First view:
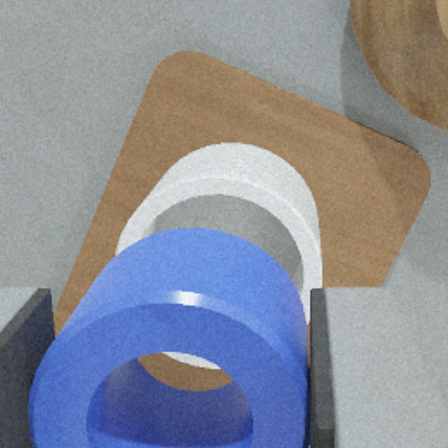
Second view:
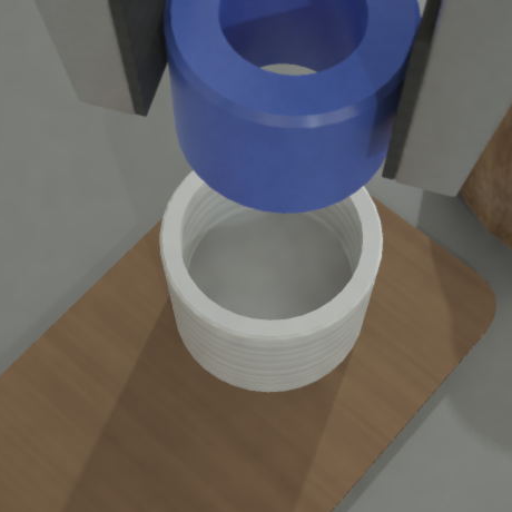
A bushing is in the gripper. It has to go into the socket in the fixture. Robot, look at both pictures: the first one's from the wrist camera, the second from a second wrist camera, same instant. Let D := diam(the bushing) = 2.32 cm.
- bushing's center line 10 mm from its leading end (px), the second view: (290, 49)
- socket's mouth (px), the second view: (271, 235)
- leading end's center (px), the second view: (284, 116)
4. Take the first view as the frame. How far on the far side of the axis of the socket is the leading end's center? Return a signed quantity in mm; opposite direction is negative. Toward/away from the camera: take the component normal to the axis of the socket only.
-3
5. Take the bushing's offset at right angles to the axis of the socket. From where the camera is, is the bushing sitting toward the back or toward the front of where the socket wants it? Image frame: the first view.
front
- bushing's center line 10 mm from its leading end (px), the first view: (179, 391)
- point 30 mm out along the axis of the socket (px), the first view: (175, 419)
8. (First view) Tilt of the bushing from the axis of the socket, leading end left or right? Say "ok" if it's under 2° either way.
ok
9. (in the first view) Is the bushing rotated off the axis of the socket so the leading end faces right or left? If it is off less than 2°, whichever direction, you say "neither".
neither
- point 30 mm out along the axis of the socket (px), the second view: (275, 75)
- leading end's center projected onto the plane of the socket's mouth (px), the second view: (279, 216)
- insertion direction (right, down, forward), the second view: [0.01, 0.31, 0.95]
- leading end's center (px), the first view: (195, 333)
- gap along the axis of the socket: 20 mm
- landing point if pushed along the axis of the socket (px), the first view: (219, 256)
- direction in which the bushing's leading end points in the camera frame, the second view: [-0.02, 0.30, 0.95]
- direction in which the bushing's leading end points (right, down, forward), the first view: [-0.03, -0.20, 0.98]
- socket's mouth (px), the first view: (218, 276)
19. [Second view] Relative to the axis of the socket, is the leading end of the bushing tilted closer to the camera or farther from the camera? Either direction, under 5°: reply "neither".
neither
